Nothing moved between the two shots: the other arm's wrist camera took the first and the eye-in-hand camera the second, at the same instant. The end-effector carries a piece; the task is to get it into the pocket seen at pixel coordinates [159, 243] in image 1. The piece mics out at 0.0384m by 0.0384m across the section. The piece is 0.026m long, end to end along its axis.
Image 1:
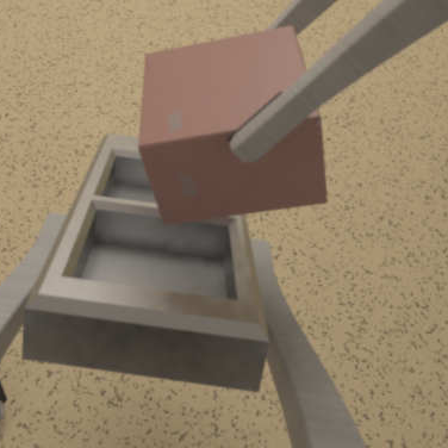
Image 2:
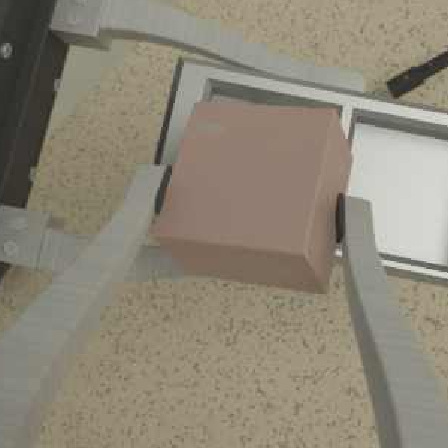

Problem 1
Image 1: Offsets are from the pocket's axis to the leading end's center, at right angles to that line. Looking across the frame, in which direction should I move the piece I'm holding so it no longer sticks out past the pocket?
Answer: To the left.

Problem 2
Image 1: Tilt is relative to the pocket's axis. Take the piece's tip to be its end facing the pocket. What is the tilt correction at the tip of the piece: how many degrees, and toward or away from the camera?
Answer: 23° toward the camera

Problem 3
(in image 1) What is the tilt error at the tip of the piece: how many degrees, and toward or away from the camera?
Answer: 23° away from the camera

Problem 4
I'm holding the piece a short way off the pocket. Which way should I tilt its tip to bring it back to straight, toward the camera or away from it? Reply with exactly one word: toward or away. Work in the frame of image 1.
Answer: toward

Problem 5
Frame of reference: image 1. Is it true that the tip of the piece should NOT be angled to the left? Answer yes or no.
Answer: no

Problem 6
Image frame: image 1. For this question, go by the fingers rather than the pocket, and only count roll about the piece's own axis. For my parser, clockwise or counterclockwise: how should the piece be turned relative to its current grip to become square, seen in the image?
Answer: counterclockwise

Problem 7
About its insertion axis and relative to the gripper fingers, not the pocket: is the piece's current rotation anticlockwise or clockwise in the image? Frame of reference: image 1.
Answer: clockwise

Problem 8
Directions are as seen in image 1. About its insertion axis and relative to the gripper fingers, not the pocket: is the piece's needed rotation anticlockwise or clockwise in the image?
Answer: anticlockwise

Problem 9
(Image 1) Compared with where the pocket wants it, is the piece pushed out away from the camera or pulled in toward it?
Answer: Pushed out

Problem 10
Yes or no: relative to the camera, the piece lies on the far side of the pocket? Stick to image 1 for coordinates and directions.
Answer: Yes

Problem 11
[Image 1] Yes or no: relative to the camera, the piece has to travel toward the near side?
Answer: Yes
